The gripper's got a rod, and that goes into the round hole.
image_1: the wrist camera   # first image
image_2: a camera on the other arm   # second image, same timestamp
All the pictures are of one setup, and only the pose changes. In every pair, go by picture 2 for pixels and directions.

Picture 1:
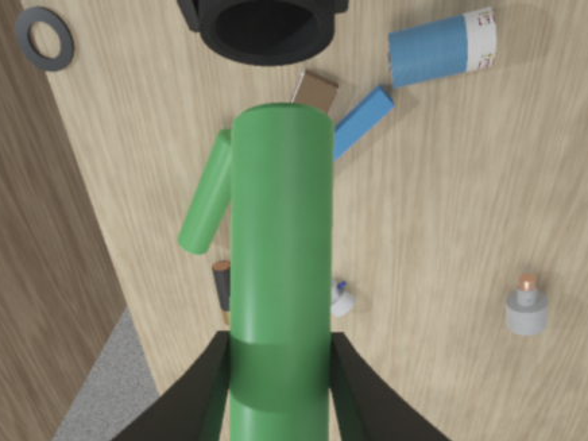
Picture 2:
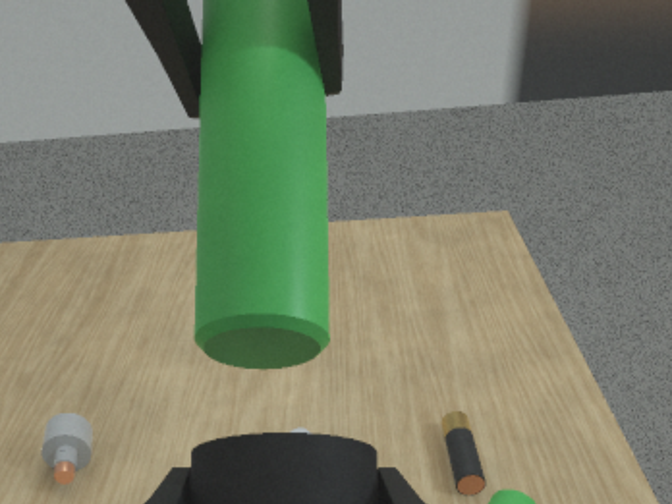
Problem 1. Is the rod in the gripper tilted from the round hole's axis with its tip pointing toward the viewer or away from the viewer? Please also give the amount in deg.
0 deg

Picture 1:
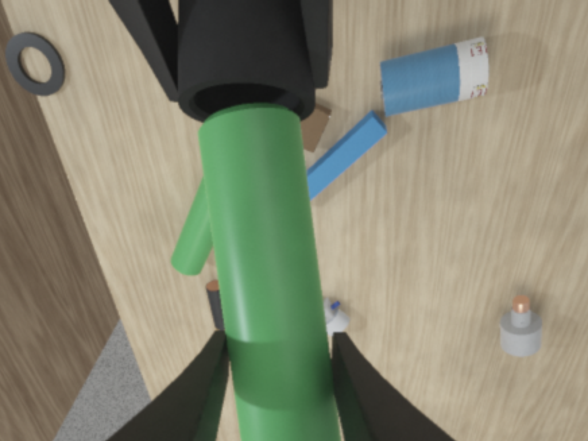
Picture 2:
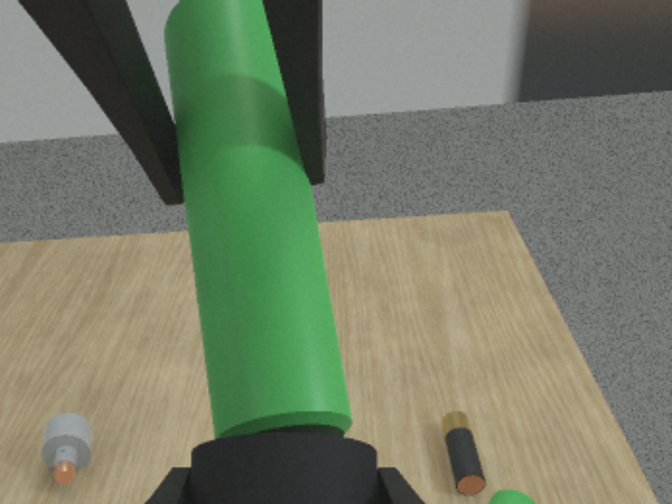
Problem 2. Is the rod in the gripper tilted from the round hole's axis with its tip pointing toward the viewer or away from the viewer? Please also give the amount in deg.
2 deg toward

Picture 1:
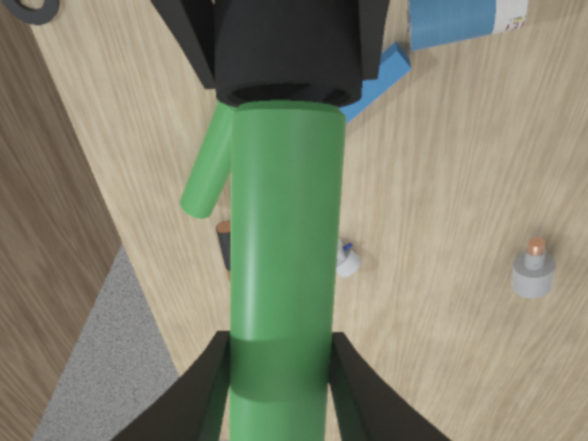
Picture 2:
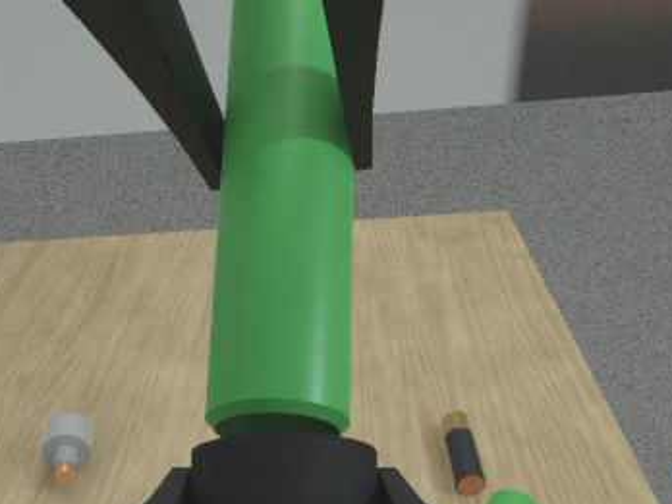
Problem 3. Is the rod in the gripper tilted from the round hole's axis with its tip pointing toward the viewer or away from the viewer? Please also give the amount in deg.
3 deg toward
